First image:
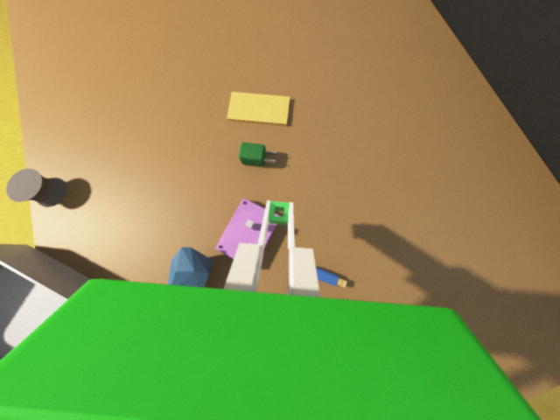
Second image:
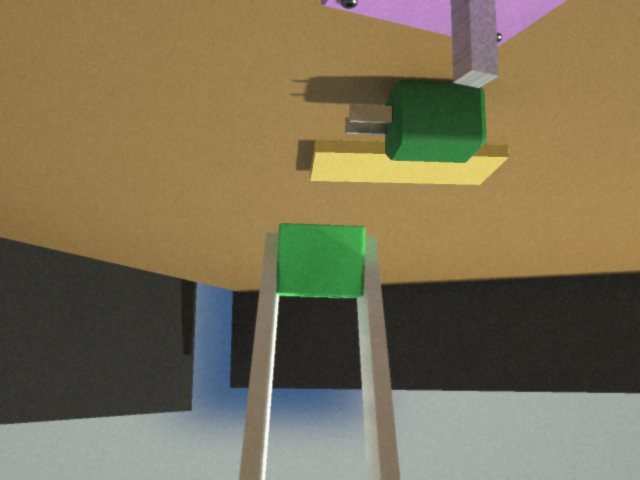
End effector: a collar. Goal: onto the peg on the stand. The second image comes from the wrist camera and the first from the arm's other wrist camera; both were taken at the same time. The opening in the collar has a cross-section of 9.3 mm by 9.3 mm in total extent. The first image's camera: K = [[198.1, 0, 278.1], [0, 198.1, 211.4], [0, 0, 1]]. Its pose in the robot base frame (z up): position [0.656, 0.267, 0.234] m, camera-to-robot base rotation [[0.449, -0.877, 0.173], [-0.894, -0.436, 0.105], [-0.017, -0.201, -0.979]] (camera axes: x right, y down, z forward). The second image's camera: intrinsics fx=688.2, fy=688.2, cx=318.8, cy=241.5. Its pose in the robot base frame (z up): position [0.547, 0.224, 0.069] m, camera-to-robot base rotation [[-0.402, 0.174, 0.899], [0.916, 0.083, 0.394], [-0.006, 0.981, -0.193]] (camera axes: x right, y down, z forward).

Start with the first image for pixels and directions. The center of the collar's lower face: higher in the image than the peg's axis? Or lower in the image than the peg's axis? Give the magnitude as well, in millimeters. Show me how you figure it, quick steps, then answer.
Leading end at (278, 215), peg at (249, 223)
Gap along the axis ≈ 34.6 mm
Pushed straight on, it lands at (279, 220)
Its miss has a component of 2.8 px toward the top of the picture
Scale that way ≈ 0.83 px/mm
Offset = 2.8 / 0.83 = 3.4 mm
Final answer: Higher, 3.4 mm

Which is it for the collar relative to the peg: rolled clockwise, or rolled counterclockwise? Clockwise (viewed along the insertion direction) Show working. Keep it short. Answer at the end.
Across its leading end, its midline runs from (269, 214) to (288, 216)
Matched to the peg, that would run from (270, 211) to (287, 219)
So it's rolled about 22° counterclockwise
Final answer: Counterclockwise

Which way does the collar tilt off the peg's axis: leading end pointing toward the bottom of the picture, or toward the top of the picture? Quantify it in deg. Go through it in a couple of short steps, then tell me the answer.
Leading end at (278, 215)
10 mm back along its center line: (279, 212)
If it were straight, that would be at (278, 213)
The difference has a component of 0.8 px toward the top of the picture
At about 1.01 px/mm, that's 0.8 / 1.01 = 0.8 mm
Its back end leans asin(0.8 / 10) = 5° that way, so its leading end points toward the bottom of the picture
Final answer: Down, 5°

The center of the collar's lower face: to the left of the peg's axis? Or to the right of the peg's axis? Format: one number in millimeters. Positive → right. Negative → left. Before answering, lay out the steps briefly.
Leading end at (278, 215), peg at (249, 223)
Gap along the axis ≈ 34.6 mm
Pushed straight on, it lands at (279, 220)
Its miss has a component of 30.0 px right
Scale that way ≈ 0.84 px/mm
Offset = 30.0 / 0.84 = 35.7 mm
Final answer: 35.7
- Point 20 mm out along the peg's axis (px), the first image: (246, 221)
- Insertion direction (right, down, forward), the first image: [0.02, 0.20, 0.98]
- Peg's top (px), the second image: (475, 79)
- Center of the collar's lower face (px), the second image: (321, 229)
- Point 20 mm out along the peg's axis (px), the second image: (479, 162)
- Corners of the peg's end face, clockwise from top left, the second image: (453, 82), (472, 70), (498, 76), (479, 88)
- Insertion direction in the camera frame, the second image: [0.01, -0.98, 0.19]
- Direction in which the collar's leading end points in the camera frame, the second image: [0.03, -0.99, 0.11]
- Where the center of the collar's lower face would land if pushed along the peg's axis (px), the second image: (321, 87)
